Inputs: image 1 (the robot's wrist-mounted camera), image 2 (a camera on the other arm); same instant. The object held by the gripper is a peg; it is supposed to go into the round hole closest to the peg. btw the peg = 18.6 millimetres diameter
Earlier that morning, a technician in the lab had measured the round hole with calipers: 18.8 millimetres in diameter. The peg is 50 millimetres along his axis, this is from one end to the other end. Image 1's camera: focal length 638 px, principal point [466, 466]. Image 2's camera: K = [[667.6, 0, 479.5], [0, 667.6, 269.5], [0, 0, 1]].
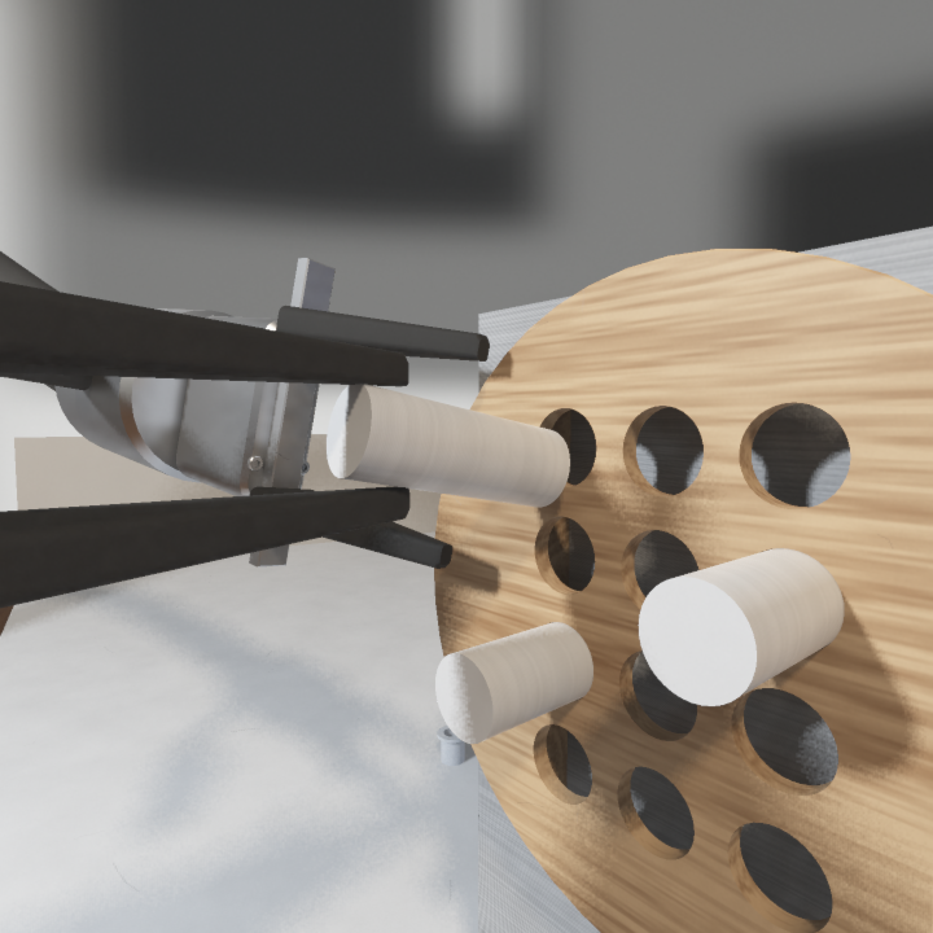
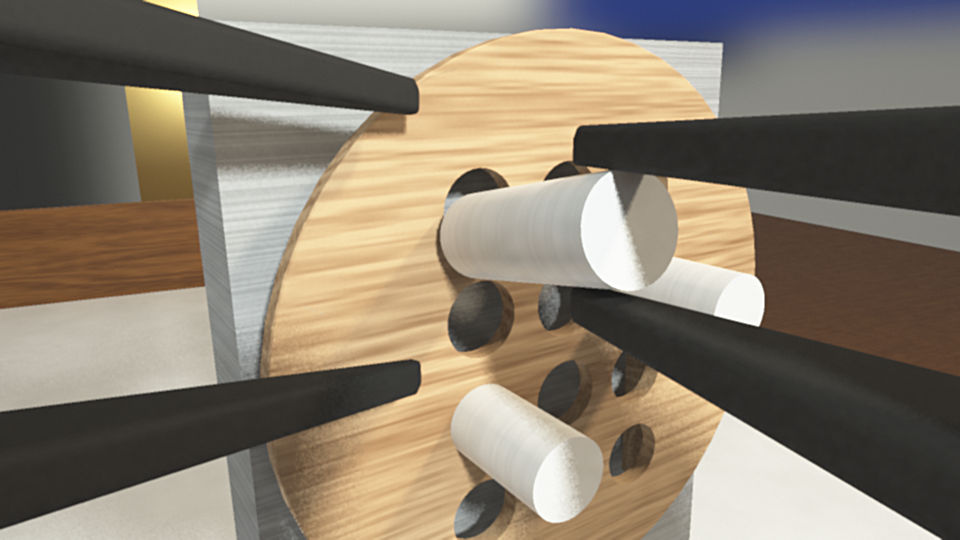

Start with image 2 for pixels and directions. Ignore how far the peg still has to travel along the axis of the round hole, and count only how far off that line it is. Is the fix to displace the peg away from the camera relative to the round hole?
Yes
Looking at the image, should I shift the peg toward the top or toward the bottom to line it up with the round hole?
Shift it toward the top of the image.
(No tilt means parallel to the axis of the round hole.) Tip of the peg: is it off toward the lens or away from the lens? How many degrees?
Away from the lens, 8°
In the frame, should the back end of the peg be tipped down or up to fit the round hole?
down
